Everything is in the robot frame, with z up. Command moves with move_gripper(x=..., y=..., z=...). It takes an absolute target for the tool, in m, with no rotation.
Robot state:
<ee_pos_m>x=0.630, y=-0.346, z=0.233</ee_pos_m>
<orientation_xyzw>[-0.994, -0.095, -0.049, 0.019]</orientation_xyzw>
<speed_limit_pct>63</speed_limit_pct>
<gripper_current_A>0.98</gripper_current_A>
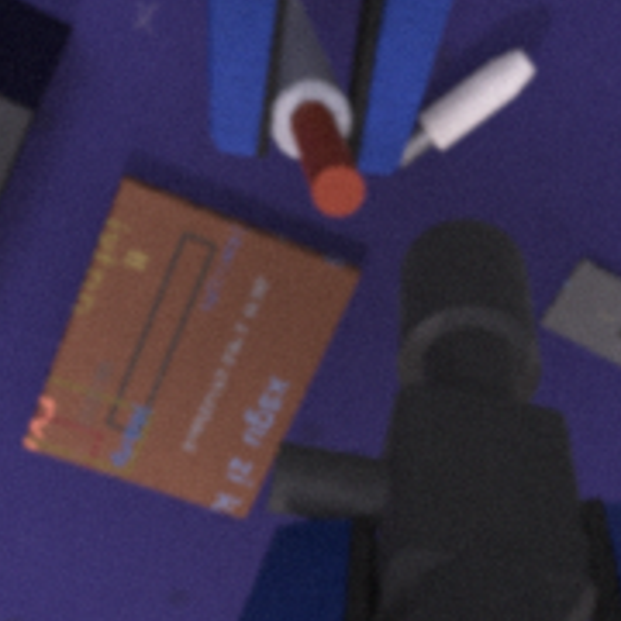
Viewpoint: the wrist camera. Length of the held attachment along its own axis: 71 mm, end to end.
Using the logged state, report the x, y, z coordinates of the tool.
x=0.630, y=-0.346, z=0.233
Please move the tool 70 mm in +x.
move_gripper(x=0.700, y=-0.346, z=0.233)
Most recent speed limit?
63%
